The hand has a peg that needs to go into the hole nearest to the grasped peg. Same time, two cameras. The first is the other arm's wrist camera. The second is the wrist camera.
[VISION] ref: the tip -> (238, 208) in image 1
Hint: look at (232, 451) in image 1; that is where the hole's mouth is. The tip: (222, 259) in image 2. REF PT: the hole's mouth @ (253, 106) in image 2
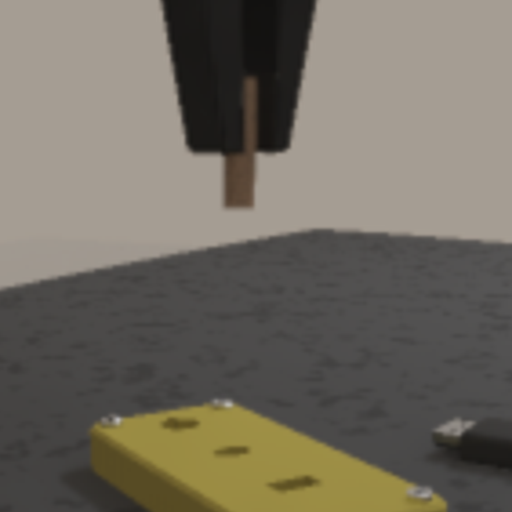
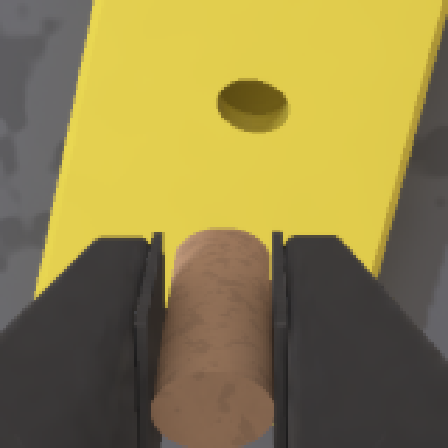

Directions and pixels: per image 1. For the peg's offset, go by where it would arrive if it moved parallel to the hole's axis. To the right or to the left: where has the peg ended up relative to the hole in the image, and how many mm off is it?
To the right, 2 mm
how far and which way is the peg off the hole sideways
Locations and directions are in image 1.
2 mm right
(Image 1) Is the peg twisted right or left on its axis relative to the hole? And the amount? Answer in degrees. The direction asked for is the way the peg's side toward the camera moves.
right, 13°
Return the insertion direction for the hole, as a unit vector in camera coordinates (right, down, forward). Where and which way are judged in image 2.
[0.02, -0.25, 0.97]
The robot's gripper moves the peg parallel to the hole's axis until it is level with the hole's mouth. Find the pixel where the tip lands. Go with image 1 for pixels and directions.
(241, 449)
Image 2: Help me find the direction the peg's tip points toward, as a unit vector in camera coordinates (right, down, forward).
[0.02, -0.25, 0.97]
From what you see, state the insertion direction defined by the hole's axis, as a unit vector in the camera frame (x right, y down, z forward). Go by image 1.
[-0.02, 0.95, 0.31]
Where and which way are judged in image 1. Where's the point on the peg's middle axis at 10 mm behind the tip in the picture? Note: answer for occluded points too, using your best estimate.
(238, 163)
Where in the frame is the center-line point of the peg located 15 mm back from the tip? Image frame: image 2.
(218, 327)
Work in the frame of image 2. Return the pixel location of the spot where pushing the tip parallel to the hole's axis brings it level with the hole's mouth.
(232, 103)
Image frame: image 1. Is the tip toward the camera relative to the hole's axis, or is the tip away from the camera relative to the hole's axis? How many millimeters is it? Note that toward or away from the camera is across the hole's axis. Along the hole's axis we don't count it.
away, 1 mm
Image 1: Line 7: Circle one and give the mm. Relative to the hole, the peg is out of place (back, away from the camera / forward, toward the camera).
Back, away from the camera, 1 mm
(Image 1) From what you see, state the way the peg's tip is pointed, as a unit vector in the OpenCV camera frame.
[-0.02, 0.95, 0.31]
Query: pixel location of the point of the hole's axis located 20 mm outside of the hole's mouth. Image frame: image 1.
(230, 367)
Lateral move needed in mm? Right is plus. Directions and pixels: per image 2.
3 mm
